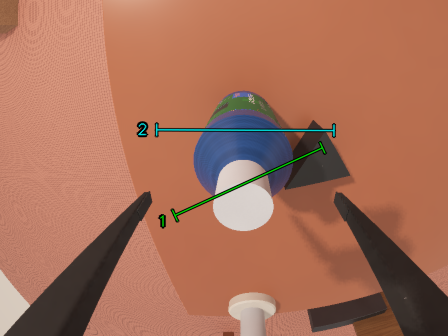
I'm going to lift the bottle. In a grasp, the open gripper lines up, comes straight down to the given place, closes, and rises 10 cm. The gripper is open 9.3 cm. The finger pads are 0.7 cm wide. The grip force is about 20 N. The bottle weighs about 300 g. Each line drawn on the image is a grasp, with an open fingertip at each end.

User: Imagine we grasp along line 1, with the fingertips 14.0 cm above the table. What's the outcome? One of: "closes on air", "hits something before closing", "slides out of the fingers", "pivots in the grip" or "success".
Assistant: success
